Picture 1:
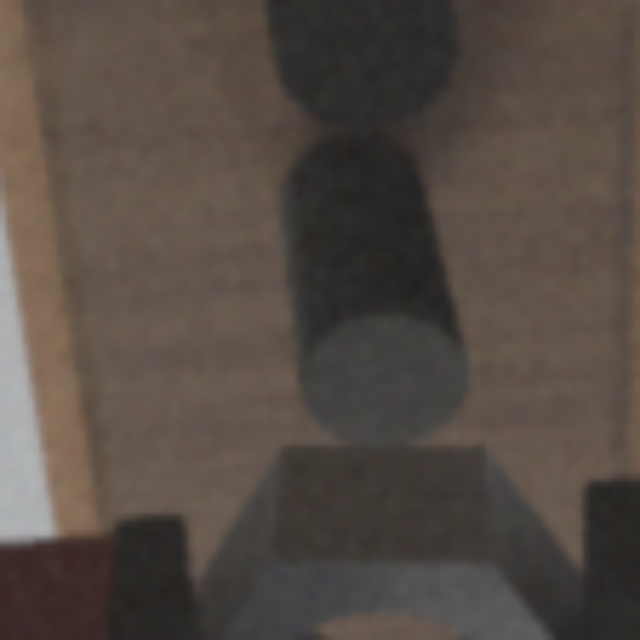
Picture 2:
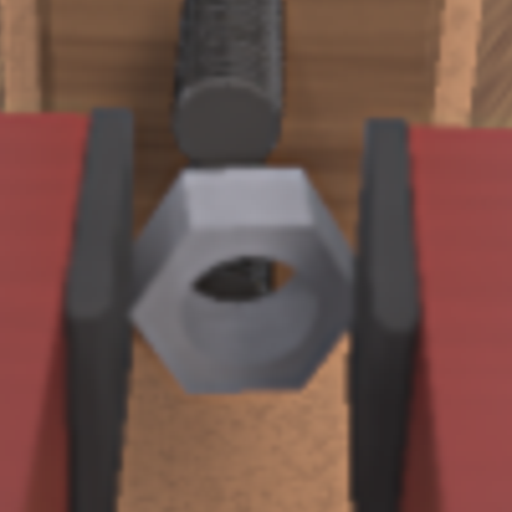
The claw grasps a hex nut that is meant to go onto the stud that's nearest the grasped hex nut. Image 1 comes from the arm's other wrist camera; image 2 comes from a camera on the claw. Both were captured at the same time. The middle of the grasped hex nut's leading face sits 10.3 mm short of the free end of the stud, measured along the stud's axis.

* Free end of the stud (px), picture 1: (384, 382)
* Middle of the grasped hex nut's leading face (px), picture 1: (389, 572)
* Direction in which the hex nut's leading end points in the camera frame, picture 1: [0.11, -0.50, 0.86]
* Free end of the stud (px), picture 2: (226, 127)
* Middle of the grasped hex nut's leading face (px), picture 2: (238, 250)
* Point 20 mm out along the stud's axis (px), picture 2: (214, 365)
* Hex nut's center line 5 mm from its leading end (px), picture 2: (247, 310)
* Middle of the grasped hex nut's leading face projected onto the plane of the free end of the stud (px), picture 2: (243, 137)
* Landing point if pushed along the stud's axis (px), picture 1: (357, 371)
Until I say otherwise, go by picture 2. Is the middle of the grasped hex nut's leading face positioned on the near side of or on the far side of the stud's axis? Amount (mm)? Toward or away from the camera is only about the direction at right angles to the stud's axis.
0.5 mm to the far side
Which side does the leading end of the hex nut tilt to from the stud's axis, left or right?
Left
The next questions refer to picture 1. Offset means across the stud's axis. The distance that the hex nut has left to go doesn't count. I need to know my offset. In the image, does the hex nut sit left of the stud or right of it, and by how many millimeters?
Left of it, 0.8 mm
